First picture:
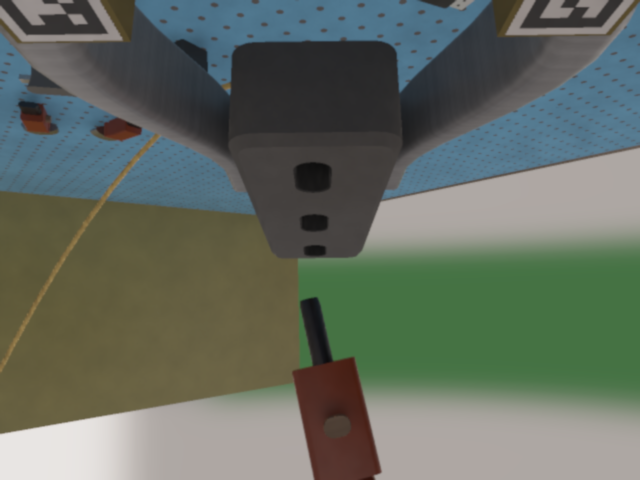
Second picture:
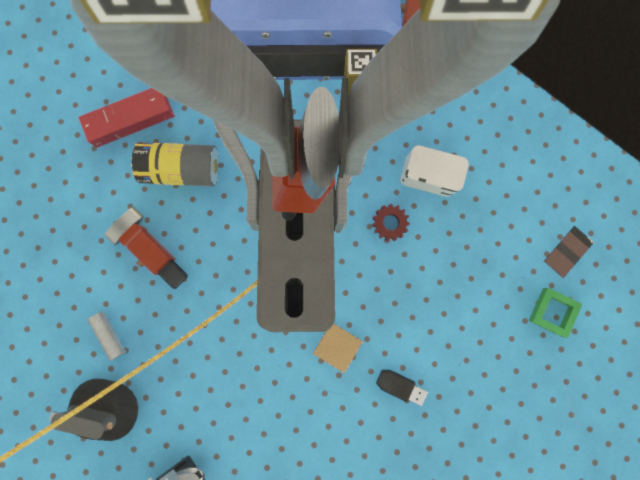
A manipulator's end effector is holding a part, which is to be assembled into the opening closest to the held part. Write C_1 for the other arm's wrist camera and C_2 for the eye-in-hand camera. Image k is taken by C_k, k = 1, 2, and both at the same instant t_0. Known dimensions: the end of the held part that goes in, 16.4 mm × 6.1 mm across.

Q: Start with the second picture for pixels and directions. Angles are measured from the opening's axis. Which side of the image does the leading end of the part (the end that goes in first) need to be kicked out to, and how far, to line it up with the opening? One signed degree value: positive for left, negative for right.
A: -12°

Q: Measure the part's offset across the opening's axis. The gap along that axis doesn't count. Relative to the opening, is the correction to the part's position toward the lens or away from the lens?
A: Toward the lens

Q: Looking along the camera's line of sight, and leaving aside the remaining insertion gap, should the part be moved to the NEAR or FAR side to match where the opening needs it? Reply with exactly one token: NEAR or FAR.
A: NEAR

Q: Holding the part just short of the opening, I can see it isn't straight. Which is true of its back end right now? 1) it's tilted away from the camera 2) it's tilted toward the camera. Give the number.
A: 2

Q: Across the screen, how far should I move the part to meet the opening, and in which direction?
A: 1.6 mm to the right
